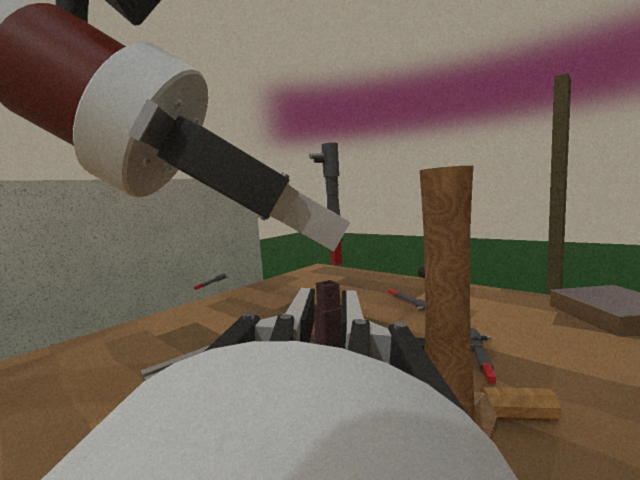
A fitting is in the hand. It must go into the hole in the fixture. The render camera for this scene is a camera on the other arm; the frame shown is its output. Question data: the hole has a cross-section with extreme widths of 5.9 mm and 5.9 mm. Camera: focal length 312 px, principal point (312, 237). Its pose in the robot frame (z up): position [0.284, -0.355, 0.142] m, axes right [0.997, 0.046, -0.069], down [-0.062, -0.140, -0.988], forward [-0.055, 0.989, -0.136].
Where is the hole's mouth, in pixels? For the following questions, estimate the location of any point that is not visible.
(327, 282)
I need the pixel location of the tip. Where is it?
(336, 264)
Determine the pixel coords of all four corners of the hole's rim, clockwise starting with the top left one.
(321, 282), (329, 281), (333, 283), (325, 284)
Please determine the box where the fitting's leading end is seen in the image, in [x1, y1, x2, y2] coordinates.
[331, 262, 342, 265]
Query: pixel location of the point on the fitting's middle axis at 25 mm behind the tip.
(334, 225)
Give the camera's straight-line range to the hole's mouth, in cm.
20.0 cm
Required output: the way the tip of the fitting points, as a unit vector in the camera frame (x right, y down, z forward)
[0.07, 0.99, 0.14]
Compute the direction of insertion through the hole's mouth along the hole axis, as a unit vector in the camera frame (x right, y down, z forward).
[0.07, 0.99, 0.14]
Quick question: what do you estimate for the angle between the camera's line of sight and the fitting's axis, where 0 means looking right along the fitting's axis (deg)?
77
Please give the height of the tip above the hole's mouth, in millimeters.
10.8
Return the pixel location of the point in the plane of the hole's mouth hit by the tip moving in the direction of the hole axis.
(337, 280)
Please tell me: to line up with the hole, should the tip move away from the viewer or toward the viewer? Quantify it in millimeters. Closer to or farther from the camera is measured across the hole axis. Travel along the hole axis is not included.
Can't tell exactly from this view: somewhere between 7.0 mm toward and 3.0 mm away. I'd look again from closer, or from another side.
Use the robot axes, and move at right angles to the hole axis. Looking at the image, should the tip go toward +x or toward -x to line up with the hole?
-x
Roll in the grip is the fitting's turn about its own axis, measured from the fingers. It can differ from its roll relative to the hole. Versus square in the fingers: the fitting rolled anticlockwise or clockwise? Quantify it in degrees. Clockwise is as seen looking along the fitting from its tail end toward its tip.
Unclear from this view: probably between 24 degrees clockwise and 33 degrees anticlockwise. A closer look or another angle would help.
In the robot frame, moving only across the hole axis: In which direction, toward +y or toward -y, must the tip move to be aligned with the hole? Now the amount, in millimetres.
Unclear from this view: somewhere between 11.0 mm -y and 1.0 mm -y. I'd look again from closer, or from another side.
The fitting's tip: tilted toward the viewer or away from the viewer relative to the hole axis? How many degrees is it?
0 degrees
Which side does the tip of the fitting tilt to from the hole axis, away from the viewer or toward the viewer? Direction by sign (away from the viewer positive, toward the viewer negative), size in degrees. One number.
0
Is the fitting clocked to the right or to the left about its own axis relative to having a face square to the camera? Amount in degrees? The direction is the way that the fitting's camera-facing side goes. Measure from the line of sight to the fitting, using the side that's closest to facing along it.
Unclear from this view: probably between 17 degrees left and 40 degrees right. I'd look again from closer, or from another side.
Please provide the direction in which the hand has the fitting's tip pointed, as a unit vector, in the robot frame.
[0.00, 0.00, -1.00]
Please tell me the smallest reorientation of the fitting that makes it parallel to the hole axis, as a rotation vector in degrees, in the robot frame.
[0, 0, 0]
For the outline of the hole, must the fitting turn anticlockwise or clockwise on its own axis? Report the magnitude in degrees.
Unclear from this view: probably between 34 degrees clockwise and 24 degrees anticlockwise. A closer look or another angle would help.
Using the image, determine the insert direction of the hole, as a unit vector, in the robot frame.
[0.00, 0.00, -1.00]
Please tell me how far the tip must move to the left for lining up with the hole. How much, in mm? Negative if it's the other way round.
6.7
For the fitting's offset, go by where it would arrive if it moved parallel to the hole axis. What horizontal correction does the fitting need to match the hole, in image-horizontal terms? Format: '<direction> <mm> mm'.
left 6.7 mm
